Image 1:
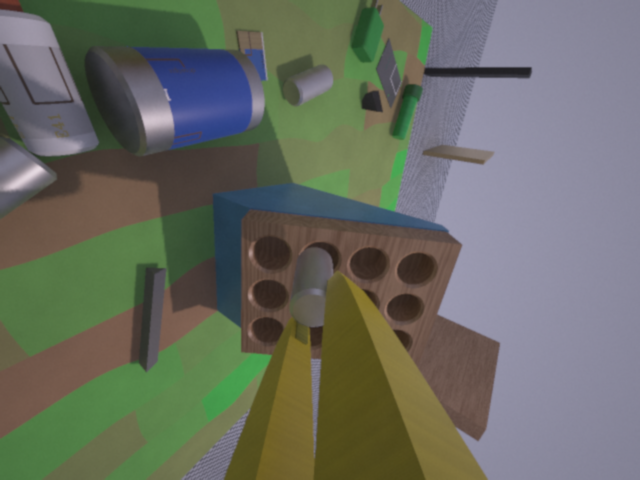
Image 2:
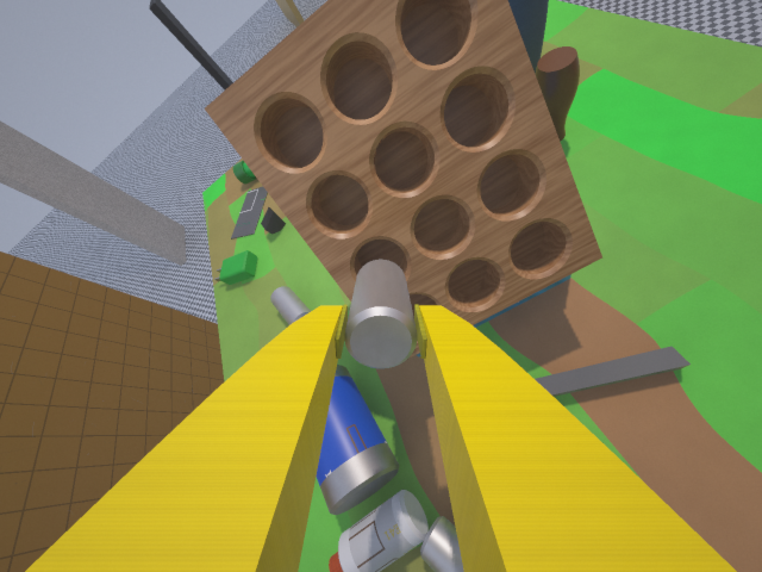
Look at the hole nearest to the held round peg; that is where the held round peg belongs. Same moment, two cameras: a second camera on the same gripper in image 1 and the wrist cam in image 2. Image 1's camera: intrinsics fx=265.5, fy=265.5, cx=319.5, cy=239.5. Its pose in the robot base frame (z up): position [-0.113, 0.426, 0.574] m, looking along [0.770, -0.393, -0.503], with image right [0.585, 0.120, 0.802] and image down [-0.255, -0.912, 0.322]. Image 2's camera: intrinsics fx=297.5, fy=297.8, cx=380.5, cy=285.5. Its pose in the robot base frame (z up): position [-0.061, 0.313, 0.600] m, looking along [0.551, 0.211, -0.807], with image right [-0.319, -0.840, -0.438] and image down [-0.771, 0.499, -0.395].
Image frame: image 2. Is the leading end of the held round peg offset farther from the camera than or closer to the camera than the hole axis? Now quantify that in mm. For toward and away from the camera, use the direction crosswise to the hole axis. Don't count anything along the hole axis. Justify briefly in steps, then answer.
Image 2: leading end at (380, 281), hole at (380, 266)
Image 1: leading end at (314, 262), hole at (320, 260)
Let g be the gap along the axis, d the offset away from image 2's camera, and s the offset to the right in image 2
s ≈ 0.2 mm
In image 2 it looks 7.2 mm out along the axis: 0.33 g + 0.94 d = 7.2
In image 1 it looks 1.3 mm out along the axis: 0.46 g - 0.57 d + 0.68 s = 1.3
Solving: g = 8.4 mm, d = 4.7 mm
So: farther, 4.7 mm

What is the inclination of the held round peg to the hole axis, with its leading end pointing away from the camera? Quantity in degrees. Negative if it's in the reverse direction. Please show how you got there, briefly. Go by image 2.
If it were straight, the held round peg would be seen about 22° from end-on
It's seen about 22° from end-on
Its tail end leans 22 - 22 = 0°
So: 0
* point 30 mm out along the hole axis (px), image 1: (320, 283)
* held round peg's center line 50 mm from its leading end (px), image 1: (312, 309)
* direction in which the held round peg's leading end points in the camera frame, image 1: [0.00, -0.40, 0.92]
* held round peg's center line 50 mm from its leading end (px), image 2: (380, 340)
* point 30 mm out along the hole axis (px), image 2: (380, 291)
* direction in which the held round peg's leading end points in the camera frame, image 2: [0.00, -0.39, 0.92]
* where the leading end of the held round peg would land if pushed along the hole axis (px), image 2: (380, 275)
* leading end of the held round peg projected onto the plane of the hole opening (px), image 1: (314, 256)
